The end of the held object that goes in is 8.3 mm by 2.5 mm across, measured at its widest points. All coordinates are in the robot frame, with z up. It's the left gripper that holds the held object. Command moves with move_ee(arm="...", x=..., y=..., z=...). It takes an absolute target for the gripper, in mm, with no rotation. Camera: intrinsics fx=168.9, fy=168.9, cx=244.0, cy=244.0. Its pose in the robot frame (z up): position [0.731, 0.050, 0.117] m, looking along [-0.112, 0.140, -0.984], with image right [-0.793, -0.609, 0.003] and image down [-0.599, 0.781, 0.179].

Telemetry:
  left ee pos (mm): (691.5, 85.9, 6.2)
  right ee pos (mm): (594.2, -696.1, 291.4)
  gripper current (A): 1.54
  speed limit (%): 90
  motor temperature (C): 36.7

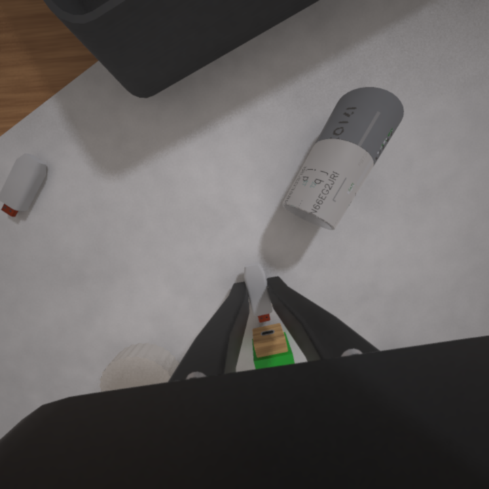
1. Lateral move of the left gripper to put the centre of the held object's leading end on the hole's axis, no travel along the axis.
move_ee(arm="left", x=691.5, y=85.9, z=6.3)
